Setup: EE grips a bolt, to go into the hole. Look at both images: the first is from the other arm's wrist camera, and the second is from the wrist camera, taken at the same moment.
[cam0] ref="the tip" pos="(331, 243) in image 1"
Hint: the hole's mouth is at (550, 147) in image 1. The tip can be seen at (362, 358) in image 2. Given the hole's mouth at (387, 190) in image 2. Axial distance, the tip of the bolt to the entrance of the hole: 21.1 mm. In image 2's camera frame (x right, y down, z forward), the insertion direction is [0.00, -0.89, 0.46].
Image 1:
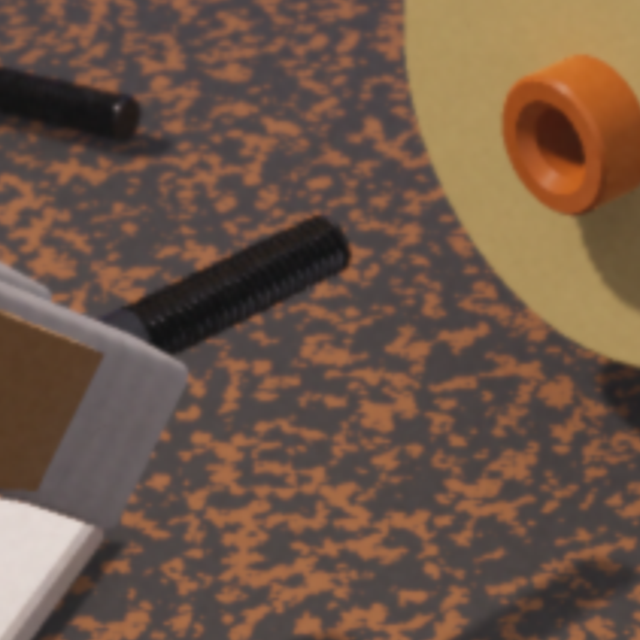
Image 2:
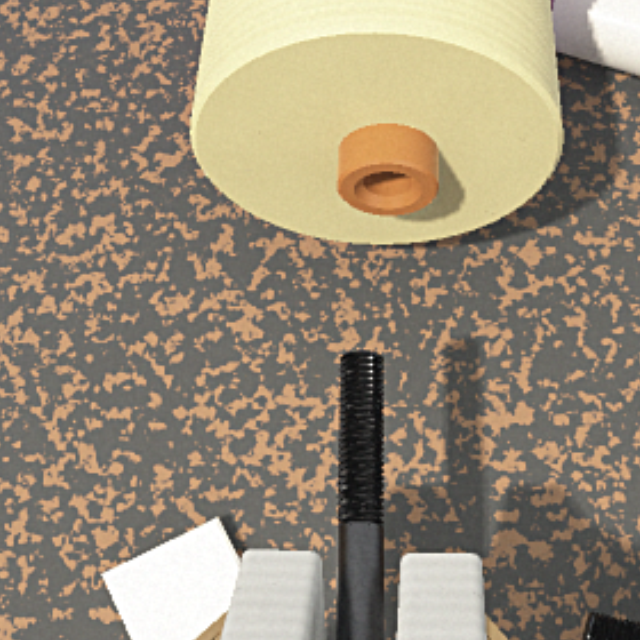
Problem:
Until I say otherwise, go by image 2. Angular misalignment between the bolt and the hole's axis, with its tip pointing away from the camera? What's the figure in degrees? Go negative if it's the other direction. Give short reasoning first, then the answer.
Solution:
If it were straight, the bolt would be seen about 66° from end-on
It's seen about 66° from end-on
Its rear end leans 66 - 66 = 0°
Final answer: 0

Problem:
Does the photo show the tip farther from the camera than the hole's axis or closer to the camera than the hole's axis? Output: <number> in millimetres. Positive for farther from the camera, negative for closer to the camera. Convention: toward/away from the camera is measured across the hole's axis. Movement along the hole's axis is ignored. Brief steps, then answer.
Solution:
Image 2: tip at (362, 358), hole at (387, 190)
Image 1: tip at (331, 243), hole at (550, 147)
Let g be the gap along the axis, d the offset away from image 2's camera, and s the offset to the right in image 2
s ≈ -2.5 mm
In image 2 it looks 18.3 mm out along the axis: 0.84 g + 0.55 d + 0.01 s = 18.3
In image 1 it looks -0.5 mm across the axis (down is positive): 0.8 d + 0.6 s = -0.5
Solving: g = 21.0 mm, d = 1.2 mm
Final answer: 1.2

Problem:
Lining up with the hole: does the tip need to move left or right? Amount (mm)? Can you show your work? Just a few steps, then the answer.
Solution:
Tip at (362, 358), hole at (387, 190)
Gap along the axis ≈ 21.1 mm
Pushed straight in, it lands at (366, 196)
Its miss has a component of 21.0 px left
Scale that way ≈ 8.44 px/mm
Offset = 21.0 / 8.44 = 2.5 mm
Final answer: Right, 2.5 mm
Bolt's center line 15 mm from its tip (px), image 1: (177, 317)
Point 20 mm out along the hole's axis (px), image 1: (363, 235)
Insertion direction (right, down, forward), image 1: [0.69, -0.35, 0.63]
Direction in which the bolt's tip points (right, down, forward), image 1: [0.69, -0.36, 0.63]
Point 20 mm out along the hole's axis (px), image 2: (385, 344)
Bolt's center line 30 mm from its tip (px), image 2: (360, 630)
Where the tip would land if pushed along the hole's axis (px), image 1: (528, 151)
